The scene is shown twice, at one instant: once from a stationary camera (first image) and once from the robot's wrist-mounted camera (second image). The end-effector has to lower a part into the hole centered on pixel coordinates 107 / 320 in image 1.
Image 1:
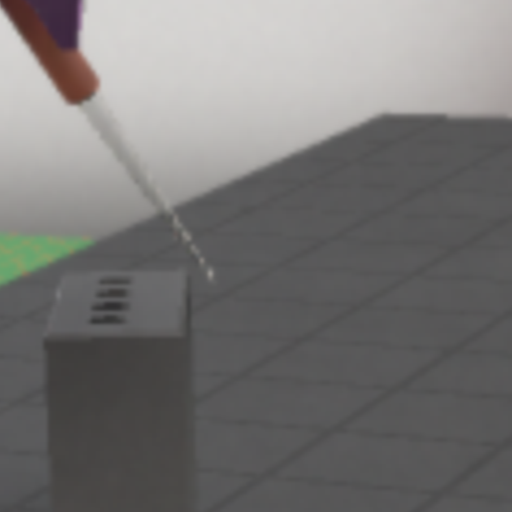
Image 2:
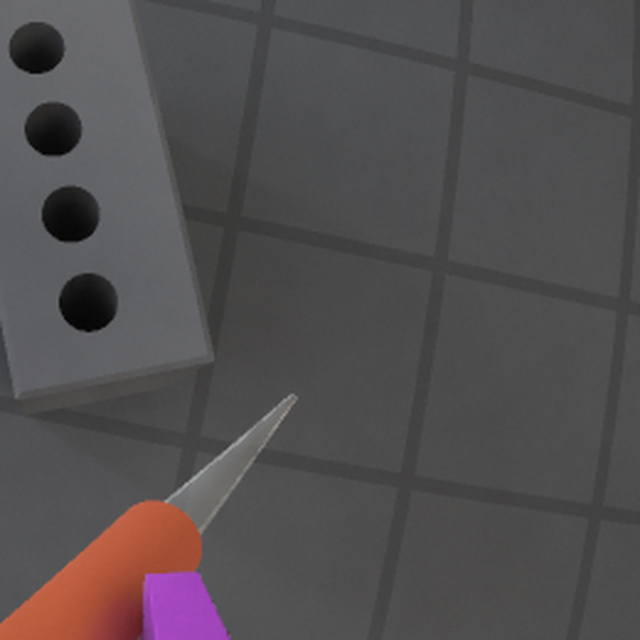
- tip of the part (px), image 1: [214, 283]
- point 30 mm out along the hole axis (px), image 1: [102, 184]
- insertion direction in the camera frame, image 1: [0.05, 0.98, 0.17]
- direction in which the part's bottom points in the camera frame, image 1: [0.55, 0.78, 0.30]
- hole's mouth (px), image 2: [88, 302]
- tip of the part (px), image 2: [292, 398]
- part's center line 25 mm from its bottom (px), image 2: [240, 455]
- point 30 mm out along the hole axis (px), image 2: [98, 268]
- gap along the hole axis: 12 mm
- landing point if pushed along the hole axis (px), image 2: [274, 401]
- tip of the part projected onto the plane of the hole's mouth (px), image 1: [216, 338]
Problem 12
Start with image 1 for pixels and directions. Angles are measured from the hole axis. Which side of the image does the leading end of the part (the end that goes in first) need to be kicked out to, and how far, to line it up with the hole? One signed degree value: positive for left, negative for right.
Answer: 30°
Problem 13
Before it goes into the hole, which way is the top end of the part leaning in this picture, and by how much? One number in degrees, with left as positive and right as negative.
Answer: 30°
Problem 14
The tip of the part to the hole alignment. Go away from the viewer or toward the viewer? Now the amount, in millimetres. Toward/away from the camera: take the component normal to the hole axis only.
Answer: away, 21 mm
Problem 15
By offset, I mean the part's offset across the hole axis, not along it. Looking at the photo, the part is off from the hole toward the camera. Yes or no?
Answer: Yes
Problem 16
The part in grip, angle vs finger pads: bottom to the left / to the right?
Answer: right
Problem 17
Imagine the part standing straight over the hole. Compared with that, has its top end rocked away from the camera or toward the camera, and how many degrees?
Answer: Toward the camera, 13 degrees.
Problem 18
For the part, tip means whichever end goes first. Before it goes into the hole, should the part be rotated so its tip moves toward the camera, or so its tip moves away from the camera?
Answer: It should be rotated so its tip moves toward the camera.
